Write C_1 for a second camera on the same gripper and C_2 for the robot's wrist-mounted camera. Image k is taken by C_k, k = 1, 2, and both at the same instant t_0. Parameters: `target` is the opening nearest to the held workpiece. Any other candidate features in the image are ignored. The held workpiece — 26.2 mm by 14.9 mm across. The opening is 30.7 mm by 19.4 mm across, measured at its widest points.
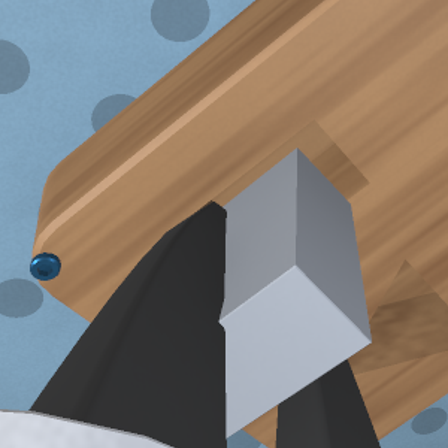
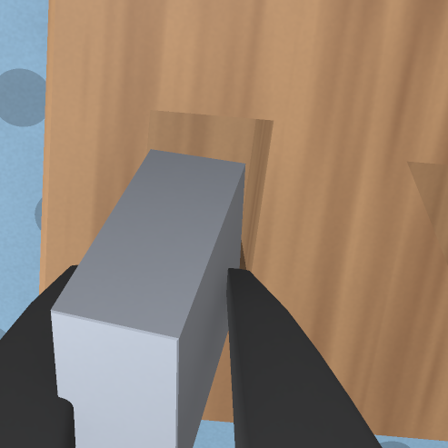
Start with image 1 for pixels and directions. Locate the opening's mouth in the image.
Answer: (279, 200)
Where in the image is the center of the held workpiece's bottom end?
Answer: (270, 216)
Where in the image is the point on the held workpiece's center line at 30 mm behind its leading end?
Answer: (261, 319)
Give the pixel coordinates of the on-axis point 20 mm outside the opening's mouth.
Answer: (307, 270)
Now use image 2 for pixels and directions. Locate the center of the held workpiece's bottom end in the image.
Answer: (195, 226)
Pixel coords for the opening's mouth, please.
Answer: (201, 202)
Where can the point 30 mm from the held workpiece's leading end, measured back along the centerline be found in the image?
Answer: (137, 361)
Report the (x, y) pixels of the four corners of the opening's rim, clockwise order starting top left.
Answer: (150, 109), (273, 120), (249, 286), (136, 277)
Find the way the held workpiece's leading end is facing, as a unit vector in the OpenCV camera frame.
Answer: [0.30, -0.42, 0.85]
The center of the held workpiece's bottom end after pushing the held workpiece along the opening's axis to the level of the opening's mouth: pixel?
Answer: (195, 215)
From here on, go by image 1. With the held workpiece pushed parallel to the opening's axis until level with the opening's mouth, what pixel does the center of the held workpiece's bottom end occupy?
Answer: (267, 206)
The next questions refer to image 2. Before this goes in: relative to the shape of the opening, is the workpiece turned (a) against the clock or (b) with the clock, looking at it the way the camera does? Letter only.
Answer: a
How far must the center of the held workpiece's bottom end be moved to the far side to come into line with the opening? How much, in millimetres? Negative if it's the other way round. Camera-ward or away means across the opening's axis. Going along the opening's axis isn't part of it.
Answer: -2.4
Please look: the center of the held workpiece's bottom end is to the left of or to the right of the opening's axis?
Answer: Left
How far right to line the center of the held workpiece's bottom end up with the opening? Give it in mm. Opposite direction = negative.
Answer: 1.2
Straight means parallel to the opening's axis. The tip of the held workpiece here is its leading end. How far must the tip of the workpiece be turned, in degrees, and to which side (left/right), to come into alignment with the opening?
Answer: 16 degrees, left
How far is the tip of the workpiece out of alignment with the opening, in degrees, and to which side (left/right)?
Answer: 16 degrees, right
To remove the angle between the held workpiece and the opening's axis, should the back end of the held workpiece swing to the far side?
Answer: No
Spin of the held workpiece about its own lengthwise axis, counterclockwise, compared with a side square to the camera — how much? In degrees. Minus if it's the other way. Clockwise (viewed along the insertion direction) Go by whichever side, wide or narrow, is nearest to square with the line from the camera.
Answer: 18
